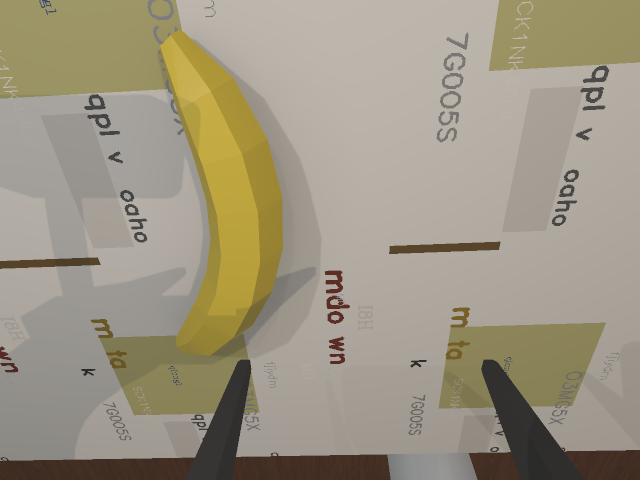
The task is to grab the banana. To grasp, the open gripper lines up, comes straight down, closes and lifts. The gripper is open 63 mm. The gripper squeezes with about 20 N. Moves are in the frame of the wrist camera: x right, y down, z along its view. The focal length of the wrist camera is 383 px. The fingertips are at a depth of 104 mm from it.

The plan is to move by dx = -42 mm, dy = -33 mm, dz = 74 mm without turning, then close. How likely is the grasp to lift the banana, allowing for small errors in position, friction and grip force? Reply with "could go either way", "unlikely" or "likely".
could go either way

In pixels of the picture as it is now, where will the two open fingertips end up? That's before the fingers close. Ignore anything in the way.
(189, 241) and (323, 241)

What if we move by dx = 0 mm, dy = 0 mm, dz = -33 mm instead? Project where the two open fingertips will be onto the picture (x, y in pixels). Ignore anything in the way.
(219, 420) and (556, 421)
